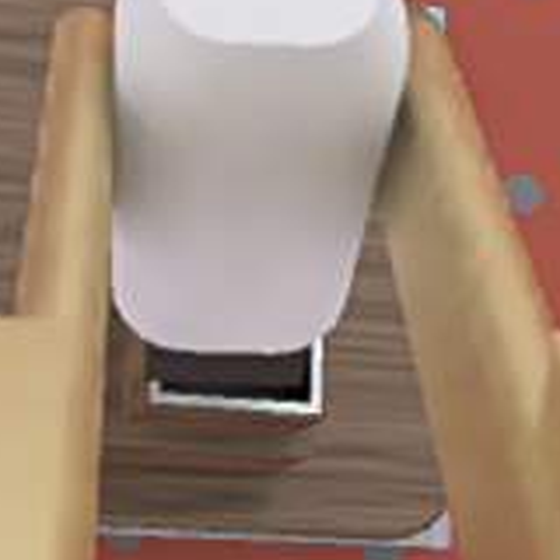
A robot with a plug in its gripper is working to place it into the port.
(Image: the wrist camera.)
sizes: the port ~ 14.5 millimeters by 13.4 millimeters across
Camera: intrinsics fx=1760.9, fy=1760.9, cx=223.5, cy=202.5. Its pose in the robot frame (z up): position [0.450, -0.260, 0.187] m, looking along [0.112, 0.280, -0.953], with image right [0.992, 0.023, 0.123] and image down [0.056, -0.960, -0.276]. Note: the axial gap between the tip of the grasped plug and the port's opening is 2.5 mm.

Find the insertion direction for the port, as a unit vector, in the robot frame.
[-0.13, 0.00, -0.99]
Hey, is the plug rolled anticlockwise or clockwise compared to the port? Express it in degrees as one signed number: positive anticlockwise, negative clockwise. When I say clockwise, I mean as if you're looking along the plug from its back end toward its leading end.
-1
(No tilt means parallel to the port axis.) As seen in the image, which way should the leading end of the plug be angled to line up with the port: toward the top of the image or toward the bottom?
top
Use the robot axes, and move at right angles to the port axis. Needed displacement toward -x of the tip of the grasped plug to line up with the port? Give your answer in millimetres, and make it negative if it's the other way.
-2.1
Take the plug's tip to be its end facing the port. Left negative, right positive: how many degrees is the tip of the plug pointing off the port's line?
11°
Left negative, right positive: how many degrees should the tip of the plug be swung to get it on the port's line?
-11°
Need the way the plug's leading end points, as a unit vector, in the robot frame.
[0.06, -0.24, -0.97]
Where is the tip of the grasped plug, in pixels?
(222, 319)
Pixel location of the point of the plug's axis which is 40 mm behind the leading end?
(256, 67)
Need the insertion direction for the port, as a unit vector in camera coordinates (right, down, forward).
[-0.25, 0.27, 0.93]
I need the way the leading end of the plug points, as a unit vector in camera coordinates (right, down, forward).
[-0.06, 0.50, 0.86]
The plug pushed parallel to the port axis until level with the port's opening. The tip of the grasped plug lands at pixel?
(215, 325)
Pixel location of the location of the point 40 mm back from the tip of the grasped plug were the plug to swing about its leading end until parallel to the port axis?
(367, 202)
